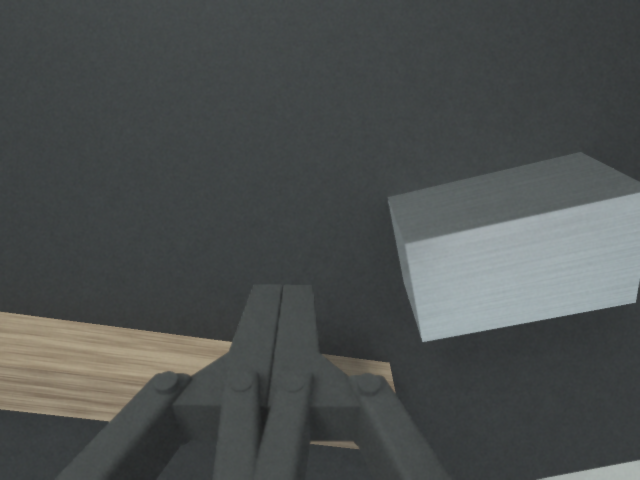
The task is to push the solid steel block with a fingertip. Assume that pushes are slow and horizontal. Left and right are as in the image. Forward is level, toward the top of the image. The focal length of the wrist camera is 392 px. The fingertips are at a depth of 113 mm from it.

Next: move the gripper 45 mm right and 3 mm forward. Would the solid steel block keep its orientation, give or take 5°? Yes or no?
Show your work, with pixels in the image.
The push goes from (283, 300) to (441, 291).
In the image, it goes mostly right.
The center of mass is at (502, 246). Projected to the push's height, it's at (509, 255).
The push's line passes below the center of mass.
Pushing right, below the center of mass, turns it counterclockwise.
Answer: No
